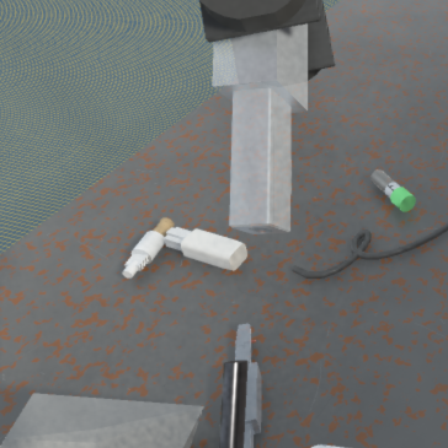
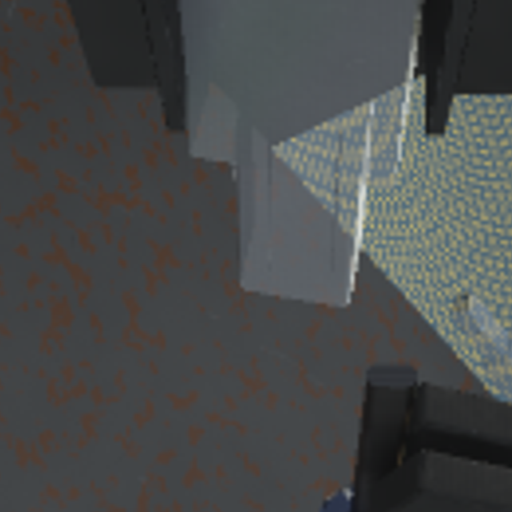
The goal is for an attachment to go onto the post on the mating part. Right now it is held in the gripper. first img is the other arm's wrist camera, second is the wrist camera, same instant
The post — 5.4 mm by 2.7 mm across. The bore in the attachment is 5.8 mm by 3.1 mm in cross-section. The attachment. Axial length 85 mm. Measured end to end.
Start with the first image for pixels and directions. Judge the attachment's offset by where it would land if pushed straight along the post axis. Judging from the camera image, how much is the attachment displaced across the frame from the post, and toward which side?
2.9 mm toward the right
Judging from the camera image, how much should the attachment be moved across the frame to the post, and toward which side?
2.9 mm toward the left
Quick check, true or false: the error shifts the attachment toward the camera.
False
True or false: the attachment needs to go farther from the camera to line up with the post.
False
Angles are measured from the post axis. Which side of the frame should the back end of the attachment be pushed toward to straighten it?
Right
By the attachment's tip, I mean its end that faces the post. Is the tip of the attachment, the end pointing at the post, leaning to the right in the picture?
Yes
